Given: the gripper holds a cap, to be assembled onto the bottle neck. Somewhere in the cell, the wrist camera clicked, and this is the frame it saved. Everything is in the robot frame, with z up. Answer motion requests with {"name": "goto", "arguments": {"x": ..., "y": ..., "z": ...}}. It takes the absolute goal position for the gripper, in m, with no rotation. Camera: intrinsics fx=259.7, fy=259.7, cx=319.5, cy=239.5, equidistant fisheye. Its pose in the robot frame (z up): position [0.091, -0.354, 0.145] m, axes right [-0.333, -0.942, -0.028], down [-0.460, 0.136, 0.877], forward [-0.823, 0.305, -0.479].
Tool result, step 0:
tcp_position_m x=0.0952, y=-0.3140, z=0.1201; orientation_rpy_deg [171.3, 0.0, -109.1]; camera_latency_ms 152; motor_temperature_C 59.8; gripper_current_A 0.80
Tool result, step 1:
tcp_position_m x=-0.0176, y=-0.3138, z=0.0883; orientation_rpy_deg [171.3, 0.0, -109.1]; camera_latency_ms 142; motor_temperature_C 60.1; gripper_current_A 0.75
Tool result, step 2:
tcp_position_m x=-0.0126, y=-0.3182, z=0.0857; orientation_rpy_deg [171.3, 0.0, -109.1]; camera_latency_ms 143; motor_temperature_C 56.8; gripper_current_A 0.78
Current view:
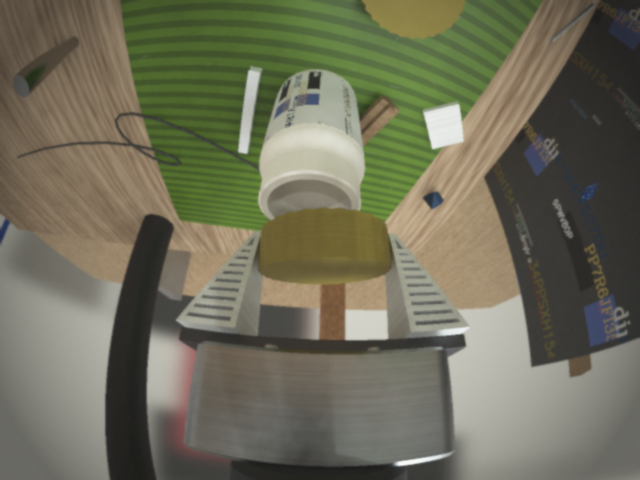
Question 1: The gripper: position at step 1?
x=-0.0176, y=-0.3138, z=0.0883
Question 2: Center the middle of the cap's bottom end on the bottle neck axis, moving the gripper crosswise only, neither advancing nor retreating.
{"name": "goto", "arguments": {"x": -0.0109, "y": -0.3103, "z": 0.0857}}
